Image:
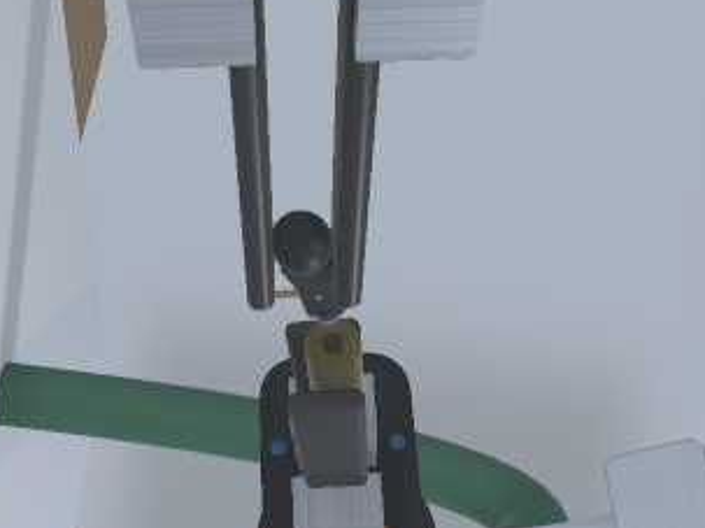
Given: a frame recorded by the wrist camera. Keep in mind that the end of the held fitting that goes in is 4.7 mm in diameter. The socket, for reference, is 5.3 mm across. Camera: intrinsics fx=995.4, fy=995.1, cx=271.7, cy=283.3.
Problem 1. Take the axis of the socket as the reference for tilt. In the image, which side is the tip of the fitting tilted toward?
Right
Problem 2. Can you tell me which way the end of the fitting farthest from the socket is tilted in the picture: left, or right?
Left
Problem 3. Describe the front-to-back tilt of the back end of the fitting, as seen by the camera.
Leaning toward the camera
